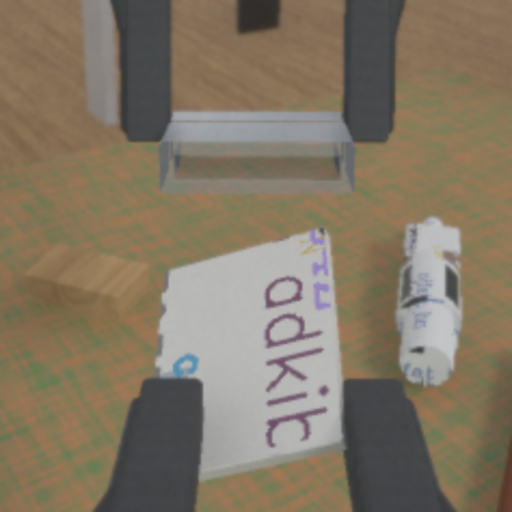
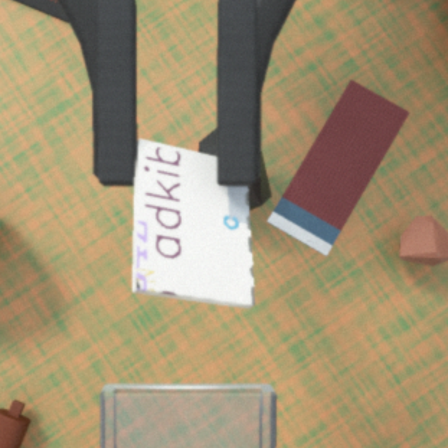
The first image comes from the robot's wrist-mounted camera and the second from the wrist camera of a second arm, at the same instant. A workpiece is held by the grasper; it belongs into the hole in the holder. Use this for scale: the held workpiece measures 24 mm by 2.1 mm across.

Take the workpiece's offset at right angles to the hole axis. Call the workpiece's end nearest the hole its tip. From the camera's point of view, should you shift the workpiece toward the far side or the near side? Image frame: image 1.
The near side
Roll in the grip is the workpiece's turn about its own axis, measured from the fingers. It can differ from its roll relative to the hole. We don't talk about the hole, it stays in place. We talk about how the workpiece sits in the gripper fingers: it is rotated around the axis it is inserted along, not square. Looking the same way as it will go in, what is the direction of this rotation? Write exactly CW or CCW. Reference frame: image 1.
CCW
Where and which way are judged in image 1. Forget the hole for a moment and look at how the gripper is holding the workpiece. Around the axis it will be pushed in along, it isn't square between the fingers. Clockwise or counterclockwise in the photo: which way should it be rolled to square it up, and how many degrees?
clockwise, 22 degrees
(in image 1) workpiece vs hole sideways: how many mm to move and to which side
1 mm, right
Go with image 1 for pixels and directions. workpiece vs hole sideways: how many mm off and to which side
1 mm, left
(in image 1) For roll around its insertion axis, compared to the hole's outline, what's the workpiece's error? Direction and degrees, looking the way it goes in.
Counterclockwise 22°
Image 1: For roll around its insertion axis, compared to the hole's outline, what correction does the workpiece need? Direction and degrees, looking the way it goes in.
Clockwise 22°
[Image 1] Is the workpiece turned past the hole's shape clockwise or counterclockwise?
counterclockwise
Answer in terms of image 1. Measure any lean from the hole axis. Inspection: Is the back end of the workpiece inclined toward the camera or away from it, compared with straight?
The back end is inclined 27° away from the camera.
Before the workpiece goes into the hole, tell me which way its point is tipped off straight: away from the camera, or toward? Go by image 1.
Toward
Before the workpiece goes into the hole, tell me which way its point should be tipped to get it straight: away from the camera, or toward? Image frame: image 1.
Away
